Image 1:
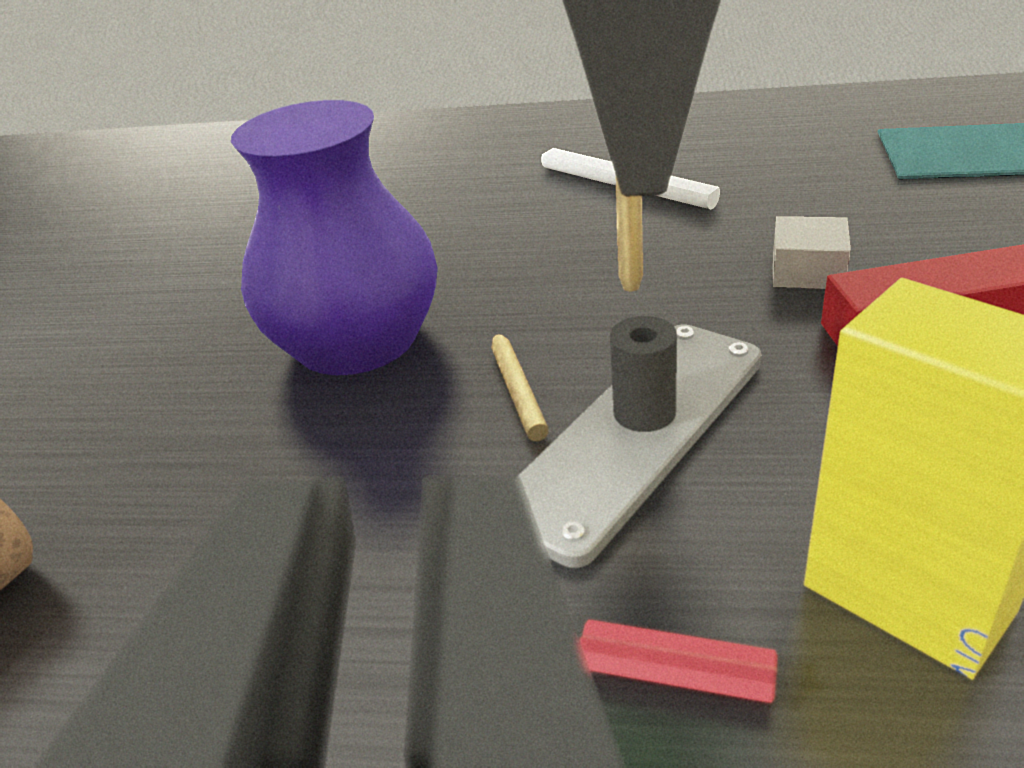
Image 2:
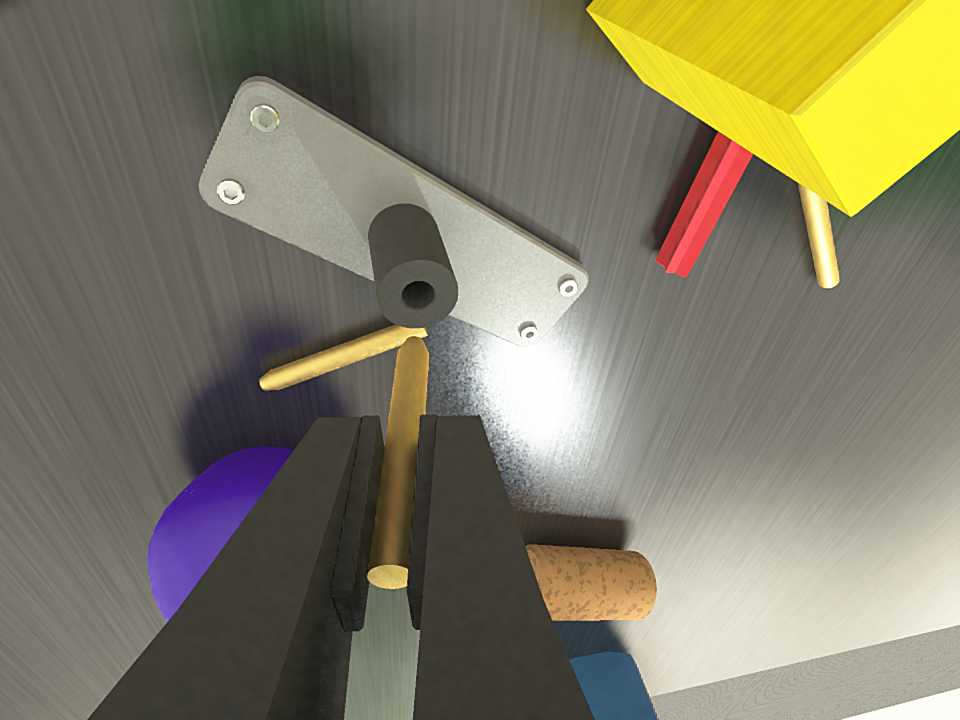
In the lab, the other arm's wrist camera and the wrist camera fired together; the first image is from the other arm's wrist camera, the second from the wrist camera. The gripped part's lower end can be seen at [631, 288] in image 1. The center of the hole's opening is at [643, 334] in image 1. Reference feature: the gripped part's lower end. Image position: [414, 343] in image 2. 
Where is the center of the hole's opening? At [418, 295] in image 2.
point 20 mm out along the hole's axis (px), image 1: [642, 257]
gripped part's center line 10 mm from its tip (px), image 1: [630, 245]
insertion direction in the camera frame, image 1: [0.10, 0.79, 0.61]
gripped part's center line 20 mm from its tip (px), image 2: [405, 428]
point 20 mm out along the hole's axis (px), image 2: [435, 365]
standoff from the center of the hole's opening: 10.9 mm
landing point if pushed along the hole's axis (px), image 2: [406, 307]
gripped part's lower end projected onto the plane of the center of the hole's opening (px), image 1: [632, 329]
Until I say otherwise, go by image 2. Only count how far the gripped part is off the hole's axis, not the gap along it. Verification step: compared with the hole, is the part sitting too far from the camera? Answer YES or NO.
YES
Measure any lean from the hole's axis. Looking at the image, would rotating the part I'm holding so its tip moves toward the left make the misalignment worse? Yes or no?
No
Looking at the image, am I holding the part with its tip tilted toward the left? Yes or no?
No
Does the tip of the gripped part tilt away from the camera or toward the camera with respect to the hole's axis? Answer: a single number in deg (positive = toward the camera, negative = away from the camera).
-1.9
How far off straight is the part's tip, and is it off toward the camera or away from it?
1.9°, away from the camera
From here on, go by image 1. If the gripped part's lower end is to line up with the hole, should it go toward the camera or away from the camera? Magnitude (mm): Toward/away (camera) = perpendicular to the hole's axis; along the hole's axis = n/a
2.2 mm toward
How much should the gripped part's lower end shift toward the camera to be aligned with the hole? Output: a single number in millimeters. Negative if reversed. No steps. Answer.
2.2
